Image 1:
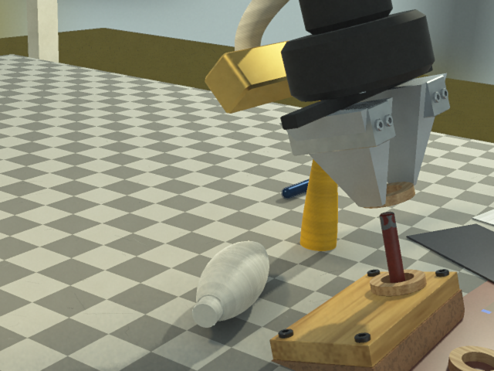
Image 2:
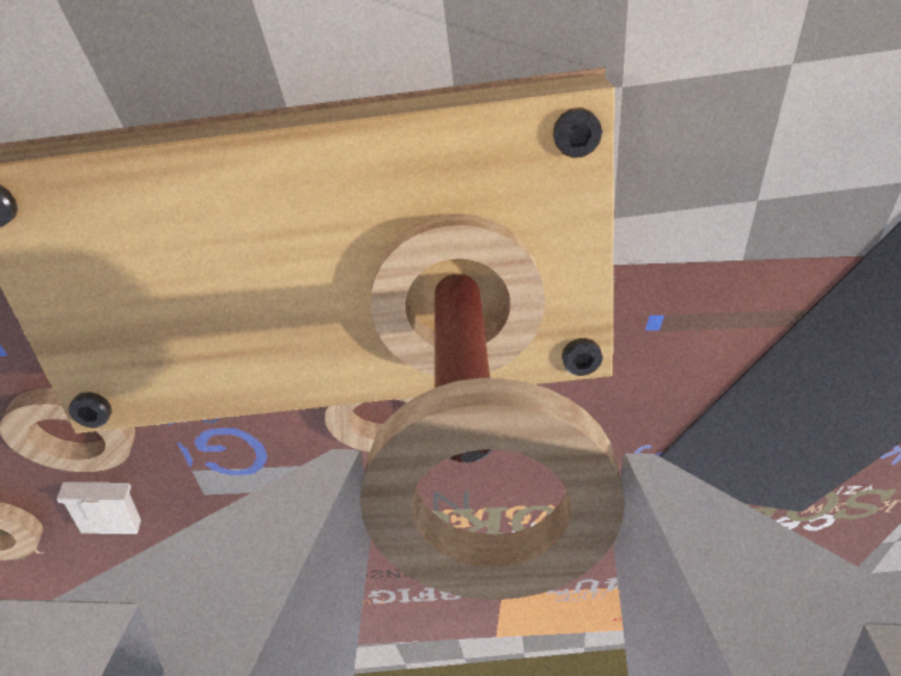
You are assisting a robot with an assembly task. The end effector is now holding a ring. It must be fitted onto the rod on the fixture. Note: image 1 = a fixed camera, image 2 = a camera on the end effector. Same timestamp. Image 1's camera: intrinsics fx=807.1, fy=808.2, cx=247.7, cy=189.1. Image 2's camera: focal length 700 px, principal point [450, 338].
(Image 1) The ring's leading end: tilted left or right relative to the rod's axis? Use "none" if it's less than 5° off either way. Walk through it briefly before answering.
Leading end at [387, 199]
10 mm back along its center line: [383, 180]
If it were straight, that would be at [384, 179]
The difference has a component of 1.1 px left
At about 2.09 px/mm, that's 1.1 / 2.09 = 0.5 mm
Its tail end leans asin(0.5 / 10) = 3° that way, so its leading end points right
Answer: none
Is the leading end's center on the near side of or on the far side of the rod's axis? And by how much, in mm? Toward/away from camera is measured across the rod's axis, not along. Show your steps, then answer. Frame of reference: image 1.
Image 1: leading end at [387, 199], rod at [386, 213]
Image 2: leading end at [490, 479], rod at [466, 443]
Let g be the gap along the axis, d the offset away from image 1's camera, and s the offset to the right in image 1
s ≈ 1.5 mm
In image 1 it looks 6.4 mm out along the axis: 0.98 g + 0.2 d = 6.4
In image 2 it looks 2.5 mm across the axis (right is positive): 0.86 d + 0.51 s = 2.5
Solving: g = 6.1 mm, d = 2.0 mm
Answer: far side, 2.0 mm
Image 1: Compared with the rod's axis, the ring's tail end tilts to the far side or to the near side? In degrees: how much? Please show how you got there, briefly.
If it were straight, the ring would be seen about 79° from end-on
It's seen about 76° from end-on
Its tail end leans 79 - 76 = 3° to the near side, so its leading end points to the far side
Answer: near side, 3°
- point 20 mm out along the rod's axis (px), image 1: [380, 173]
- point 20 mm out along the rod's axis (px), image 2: [474, 583]
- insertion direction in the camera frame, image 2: [-0.02, -0.52, 0.85]
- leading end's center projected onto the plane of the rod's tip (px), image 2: [487, 443]
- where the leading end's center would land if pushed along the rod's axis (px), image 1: [389, 211]
